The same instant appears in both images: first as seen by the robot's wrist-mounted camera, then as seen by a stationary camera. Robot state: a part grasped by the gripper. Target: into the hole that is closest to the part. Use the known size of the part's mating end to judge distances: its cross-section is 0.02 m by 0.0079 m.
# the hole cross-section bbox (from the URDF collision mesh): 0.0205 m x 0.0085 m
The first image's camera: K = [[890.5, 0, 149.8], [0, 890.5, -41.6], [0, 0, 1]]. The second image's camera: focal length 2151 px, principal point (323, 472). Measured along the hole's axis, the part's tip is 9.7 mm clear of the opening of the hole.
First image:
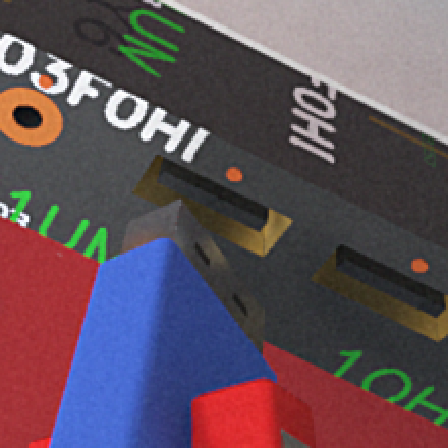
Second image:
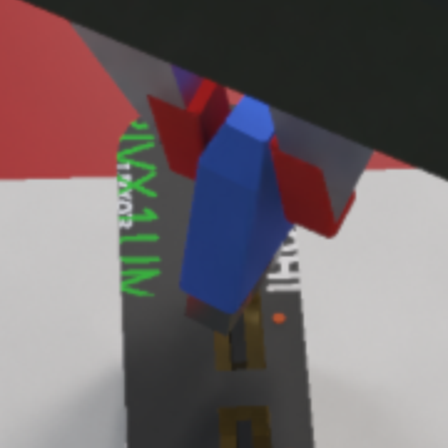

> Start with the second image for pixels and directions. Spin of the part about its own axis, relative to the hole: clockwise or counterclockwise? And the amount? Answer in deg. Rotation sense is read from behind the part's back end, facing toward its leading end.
Clockwise, 31°

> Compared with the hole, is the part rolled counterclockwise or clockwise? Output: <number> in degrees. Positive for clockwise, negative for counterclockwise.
+31

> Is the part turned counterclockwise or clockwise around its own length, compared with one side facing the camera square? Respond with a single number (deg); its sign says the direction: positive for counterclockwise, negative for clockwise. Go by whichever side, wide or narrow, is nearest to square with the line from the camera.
-19

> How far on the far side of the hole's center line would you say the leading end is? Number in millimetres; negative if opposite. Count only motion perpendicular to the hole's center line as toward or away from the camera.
0

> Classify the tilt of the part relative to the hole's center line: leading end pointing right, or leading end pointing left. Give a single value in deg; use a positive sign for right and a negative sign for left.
-6

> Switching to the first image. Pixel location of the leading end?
(197, 265)

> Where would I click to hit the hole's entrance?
(211, 206)

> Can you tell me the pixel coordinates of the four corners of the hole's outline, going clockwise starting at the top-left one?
(156, 153), (293, 220), (263, 257), (131, 193)

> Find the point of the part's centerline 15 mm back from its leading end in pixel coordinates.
(184, 361)

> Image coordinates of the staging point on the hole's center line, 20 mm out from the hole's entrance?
(188, 329)

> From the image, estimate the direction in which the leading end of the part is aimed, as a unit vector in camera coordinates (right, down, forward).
[0.15, -0.40, 0.90]

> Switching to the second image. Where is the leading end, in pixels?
(233, 286)

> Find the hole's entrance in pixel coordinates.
(237, 320)

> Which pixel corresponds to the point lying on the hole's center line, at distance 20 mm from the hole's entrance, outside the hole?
(239, 248)

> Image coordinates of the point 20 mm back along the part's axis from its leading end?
(247, 211)

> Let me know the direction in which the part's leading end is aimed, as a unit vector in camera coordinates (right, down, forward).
[-0.15, 0.52, 0.84]

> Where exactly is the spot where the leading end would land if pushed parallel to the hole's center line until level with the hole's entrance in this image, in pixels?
(232, 320)

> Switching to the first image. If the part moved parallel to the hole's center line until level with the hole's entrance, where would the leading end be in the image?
(208, 210)

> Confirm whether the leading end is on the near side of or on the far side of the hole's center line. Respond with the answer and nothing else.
Far side

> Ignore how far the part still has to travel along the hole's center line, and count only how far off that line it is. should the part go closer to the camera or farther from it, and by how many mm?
closer to the camera, 1 mm
